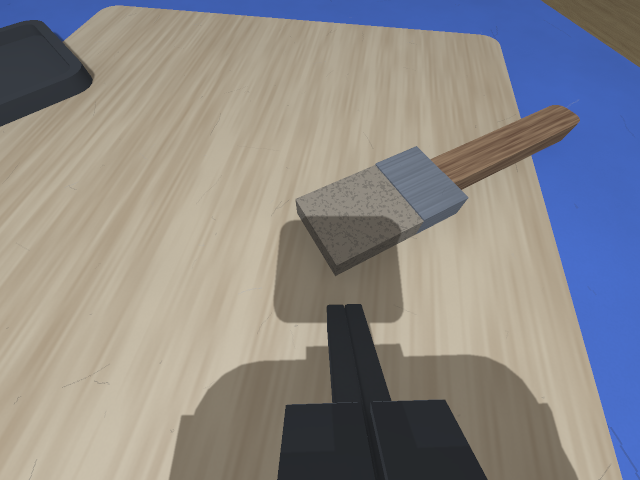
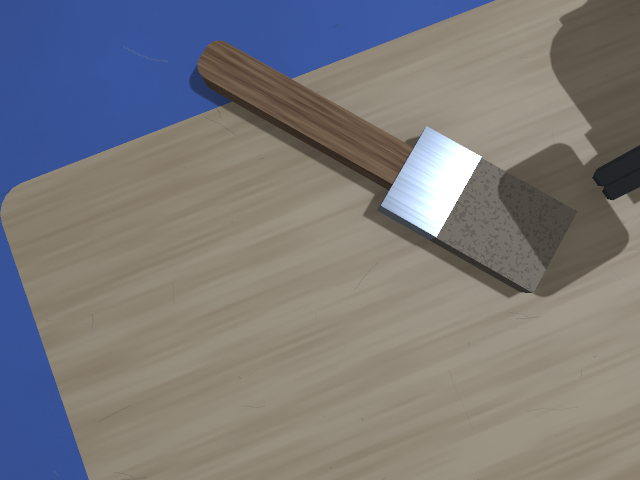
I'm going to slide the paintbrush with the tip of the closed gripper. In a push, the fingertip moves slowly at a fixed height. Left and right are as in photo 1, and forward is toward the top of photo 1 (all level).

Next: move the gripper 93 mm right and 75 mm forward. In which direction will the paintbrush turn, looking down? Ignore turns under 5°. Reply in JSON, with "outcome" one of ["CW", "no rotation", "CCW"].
{"outcome": "no rotation"}

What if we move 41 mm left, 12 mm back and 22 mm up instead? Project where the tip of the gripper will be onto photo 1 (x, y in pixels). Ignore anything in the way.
(215, 338)

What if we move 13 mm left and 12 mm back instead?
(309, 346)
